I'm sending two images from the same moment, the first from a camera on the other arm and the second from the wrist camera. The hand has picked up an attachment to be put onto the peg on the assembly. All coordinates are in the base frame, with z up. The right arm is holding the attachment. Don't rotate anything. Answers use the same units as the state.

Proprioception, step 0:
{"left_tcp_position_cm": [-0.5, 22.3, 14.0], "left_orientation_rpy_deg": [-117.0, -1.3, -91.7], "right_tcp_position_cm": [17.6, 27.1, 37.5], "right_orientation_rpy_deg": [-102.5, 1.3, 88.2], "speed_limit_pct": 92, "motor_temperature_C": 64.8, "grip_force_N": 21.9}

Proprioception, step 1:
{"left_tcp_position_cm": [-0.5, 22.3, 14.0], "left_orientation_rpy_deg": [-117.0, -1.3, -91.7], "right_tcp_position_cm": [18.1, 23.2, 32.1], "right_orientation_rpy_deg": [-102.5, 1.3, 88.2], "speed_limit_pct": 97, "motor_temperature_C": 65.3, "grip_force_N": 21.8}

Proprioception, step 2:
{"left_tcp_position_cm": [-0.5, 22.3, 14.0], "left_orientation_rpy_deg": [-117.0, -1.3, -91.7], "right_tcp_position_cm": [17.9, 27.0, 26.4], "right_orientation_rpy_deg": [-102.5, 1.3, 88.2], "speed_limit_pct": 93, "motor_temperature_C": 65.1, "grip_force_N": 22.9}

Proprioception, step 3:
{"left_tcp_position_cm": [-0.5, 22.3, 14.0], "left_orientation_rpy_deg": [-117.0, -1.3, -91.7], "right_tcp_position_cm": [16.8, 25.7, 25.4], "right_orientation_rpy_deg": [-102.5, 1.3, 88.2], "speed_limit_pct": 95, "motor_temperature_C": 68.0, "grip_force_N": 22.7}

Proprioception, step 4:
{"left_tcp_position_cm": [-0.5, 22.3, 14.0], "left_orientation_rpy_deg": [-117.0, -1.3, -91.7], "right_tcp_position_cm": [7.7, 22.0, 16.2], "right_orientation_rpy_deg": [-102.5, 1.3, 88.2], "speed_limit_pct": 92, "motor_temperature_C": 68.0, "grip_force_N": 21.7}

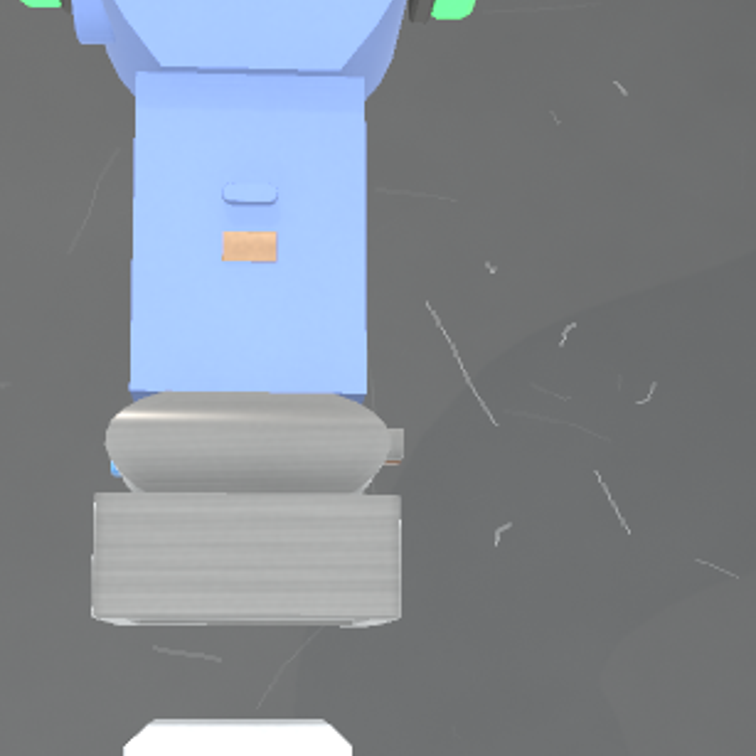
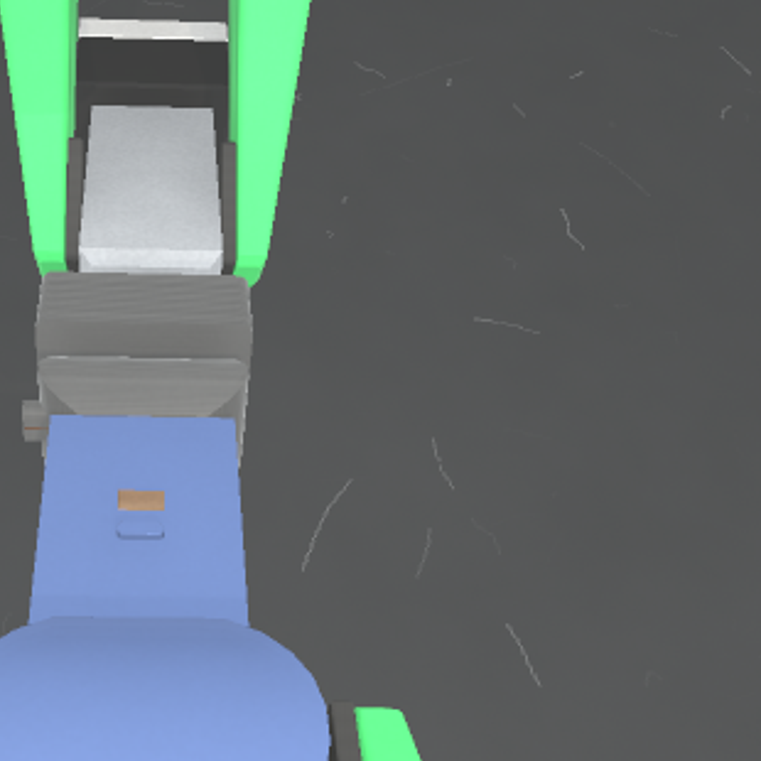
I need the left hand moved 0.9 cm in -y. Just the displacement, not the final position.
[0.0, -0.9, 0.0]
